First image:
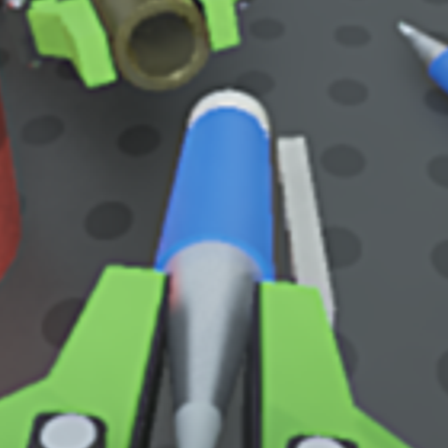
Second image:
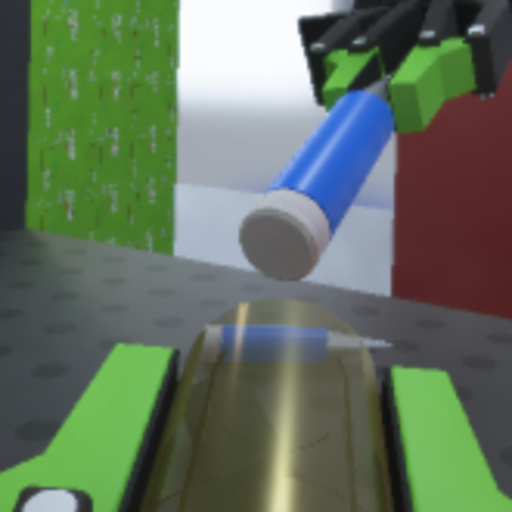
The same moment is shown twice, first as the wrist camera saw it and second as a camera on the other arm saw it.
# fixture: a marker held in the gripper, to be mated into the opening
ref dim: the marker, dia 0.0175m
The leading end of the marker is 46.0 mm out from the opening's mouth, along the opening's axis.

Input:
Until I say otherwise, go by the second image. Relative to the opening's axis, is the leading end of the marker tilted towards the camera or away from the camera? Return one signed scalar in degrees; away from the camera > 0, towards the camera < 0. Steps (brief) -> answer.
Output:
Leading end at (275, 248)
50 mm back along its center line: (350, 139)
If it were straight, that would be at (286, 168)
The difference has a component of 40.6 px towards the camera
At about 3.63 px/mm, that's 40.6 / 3.63 = 11.2 mm
Its tail end leans asin(11.2 / 50) = 13° that way, so its leading end points away from the camera
Final answer: +13
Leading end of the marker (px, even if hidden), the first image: (229, 127)
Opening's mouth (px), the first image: (164, 46)
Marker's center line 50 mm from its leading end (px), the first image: (216, 245)
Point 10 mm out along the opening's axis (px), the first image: (173, 61)
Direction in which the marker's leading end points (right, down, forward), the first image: [0.00, -0.25, 0.97]
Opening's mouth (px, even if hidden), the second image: (279, 385)
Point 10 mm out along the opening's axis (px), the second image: (282, 346)
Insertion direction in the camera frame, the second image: [-0.01, 0.22, -0.97]
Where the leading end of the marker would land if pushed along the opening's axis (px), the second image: (256, 387)
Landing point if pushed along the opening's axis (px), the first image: (175, 45)
